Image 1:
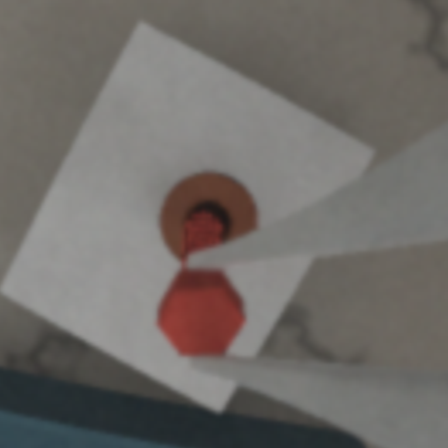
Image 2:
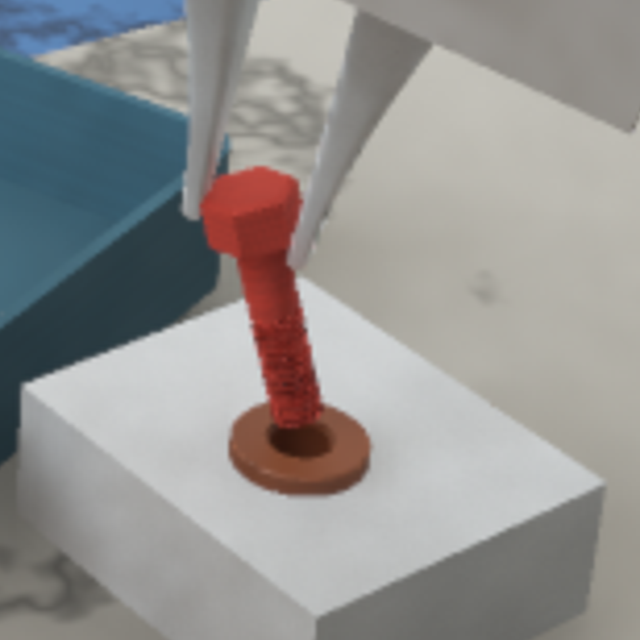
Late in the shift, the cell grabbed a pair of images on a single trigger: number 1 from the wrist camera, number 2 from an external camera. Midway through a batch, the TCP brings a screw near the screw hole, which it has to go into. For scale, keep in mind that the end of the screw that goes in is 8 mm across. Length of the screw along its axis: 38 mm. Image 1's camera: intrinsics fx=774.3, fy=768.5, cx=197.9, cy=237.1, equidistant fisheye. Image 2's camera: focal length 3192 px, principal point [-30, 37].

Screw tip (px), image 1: [203, 229]
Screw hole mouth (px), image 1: [208, 222]
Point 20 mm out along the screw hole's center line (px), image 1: [203, 237]
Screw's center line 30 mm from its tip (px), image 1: [201, 301]
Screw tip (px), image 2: [298, 413]
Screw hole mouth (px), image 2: [300, 437]
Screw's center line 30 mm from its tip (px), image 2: [258, 236]
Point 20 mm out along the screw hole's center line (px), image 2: [312, 323]
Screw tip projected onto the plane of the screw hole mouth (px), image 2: [296, 432]
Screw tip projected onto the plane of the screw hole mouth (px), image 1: [204, 227]

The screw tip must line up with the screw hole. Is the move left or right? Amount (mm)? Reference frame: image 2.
Right, 0.7 mm

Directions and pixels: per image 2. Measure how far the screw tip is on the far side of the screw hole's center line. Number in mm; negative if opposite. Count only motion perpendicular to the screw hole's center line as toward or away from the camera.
1.2

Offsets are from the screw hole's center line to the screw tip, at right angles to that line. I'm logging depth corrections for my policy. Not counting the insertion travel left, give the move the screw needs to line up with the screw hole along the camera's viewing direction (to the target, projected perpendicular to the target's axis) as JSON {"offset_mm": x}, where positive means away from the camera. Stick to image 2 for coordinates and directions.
{"offset_mm": -1.2}

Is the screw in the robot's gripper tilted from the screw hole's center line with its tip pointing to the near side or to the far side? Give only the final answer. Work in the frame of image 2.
Near side

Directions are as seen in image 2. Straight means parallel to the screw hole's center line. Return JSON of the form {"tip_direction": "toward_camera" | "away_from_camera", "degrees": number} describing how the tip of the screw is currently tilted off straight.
{"tip_direction": "toward_camera", "degrees": 2}

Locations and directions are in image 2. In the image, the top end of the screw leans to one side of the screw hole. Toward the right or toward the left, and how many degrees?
Toward the left, 16°

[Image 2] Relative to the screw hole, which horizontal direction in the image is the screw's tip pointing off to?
Right

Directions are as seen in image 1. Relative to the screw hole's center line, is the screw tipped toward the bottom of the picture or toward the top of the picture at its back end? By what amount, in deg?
Down, 15°

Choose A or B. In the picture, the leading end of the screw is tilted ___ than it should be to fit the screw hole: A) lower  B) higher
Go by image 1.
B
